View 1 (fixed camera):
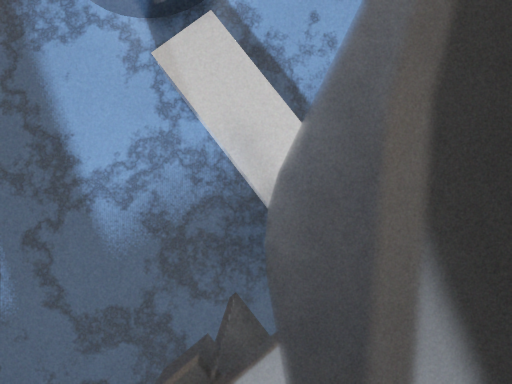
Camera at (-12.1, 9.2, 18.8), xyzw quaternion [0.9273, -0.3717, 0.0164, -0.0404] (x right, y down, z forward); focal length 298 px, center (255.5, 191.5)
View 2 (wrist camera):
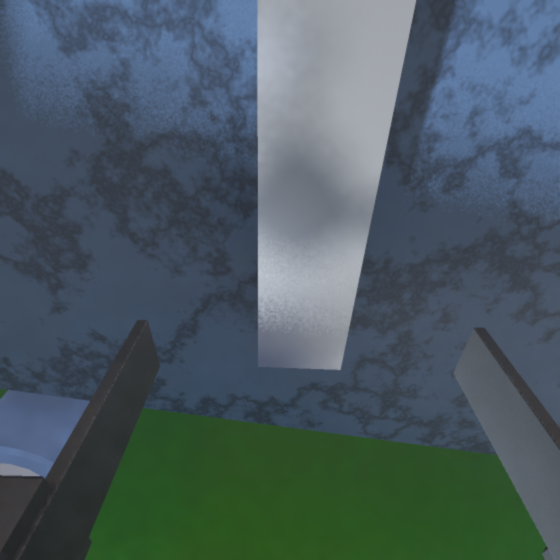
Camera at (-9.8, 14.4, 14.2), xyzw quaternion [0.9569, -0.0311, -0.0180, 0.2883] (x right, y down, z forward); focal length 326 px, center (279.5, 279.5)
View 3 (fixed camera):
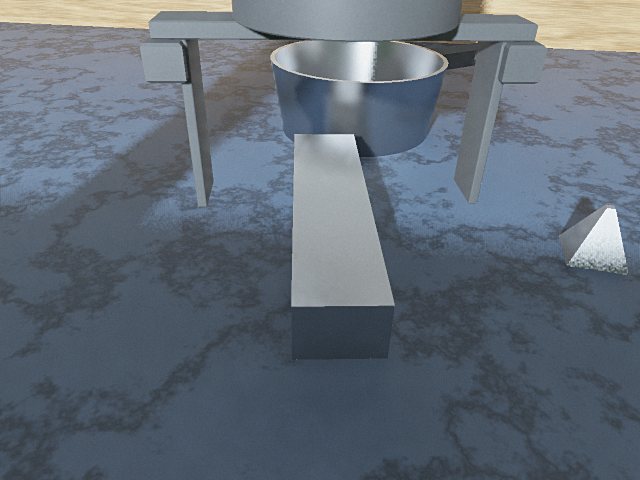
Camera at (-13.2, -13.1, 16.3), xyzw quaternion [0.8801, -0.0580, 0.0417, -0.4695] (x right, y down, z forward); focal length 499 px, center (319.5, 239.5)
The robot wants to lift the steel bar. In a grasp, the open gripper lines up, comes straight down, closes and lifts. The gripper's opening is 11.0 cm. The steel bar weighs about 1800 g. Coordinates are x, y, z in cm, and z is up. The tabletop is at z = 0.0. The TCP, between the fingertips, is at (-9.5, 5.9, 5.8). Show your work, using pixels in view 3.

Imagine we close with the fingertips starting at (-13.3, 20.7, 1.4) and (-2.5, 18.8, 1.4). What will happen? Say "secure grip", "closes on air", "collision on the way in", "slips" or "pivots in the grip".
Open fingertips: (248, 151) and (401, 156)
Their height above the table: 1.4 cm
Way in: clear.
The fingers overlap it by 1.6 cm from their tips.
Width at the pads: 4.1 cm
Once gripped, the pads press on it head-on.
Weight: about 1800 g
Center of mass: (330, 220), 8.7 cm horizontally from the middle of where it's gripped
That's more twist than the pads can resist.
Answer: pivots in the grip
